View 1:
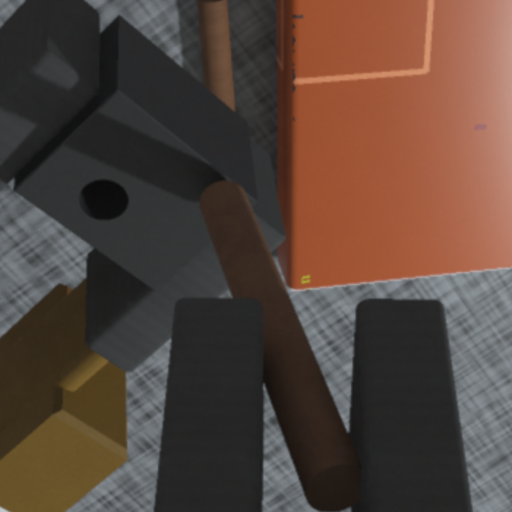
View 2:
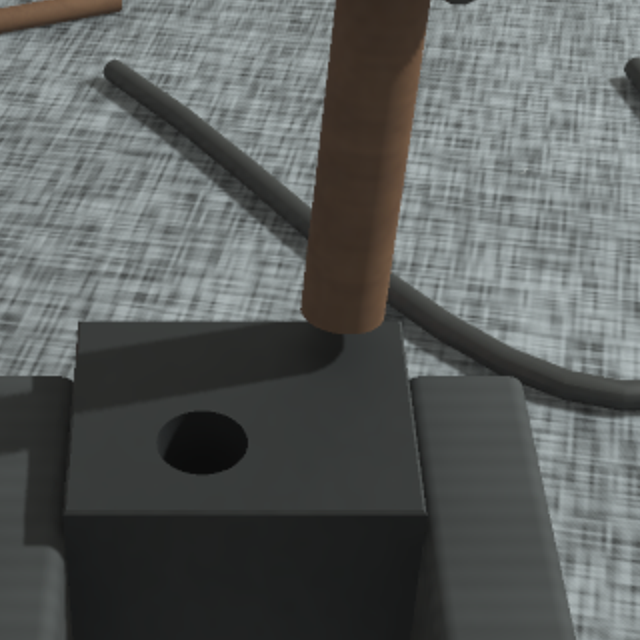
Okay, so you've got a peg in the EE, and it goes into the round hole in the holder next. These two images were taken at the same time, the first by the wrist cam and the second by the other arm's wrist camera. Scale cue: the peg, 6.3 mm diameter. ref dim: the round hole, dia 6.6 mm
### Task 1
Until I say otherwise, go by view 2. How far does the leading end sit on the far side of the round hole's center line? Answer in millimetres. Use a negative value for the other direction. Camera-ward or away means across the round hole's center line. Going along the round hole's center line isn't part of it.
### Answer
12.2
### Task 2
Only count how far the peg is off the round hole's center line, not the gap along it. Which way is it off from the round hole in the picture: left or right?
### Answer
Right
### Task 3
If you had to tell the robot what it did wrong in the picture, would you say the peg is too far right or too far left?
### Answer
I'd say it's too far right.
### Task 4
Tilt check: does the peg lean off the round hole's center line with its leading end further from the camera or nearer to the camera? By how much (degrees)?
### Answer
9° nearer
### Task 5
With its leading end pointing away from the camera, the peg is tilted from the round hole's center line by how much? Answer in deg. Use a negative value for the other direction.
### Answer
-9
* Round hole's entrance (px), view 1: [103, 200]
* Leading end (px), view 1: [223, 201]
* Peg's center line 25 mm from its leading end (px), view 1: [265, 310]
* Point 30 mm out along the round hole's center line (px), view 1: [98, 347]
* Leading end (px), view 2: [342, 311]
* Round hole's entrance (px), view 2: [202, 442]
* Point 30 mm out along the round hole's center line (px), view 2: [202, 80]
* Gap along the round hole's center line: 2.4 mm
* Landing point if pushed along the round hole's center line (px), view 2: [340, 336]
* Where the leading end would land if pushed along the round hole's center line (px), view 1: [222, 191]
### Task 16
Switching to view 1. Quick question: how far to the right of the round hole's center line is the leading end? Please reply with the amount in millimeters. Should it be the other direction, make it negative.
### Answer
15.6
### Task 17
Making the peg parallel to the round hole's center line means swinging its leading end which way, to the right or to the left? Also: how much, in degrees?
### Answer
8° right
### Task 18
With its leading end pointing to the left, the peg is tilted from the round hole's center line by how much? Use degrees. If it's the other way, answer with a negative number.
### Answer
8
